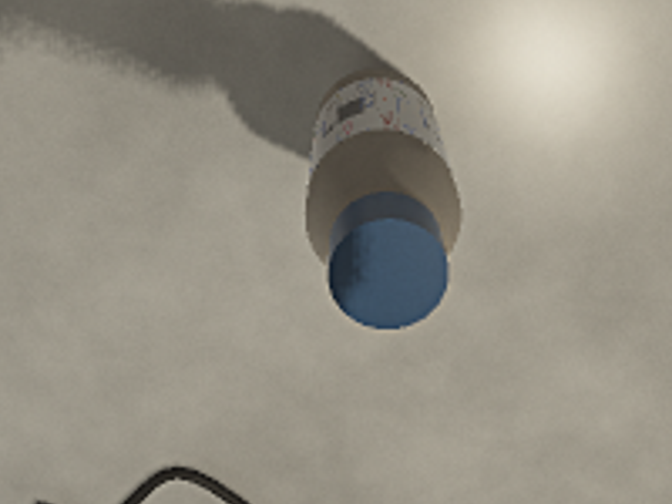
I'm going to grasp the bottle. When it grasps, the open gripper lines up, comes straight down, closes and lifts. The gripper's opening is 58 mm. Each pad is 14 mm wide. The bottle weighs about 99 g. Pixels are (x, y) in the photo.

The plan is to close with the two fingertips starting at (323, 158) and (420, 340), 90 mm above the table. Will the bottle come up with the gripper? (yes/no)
yes
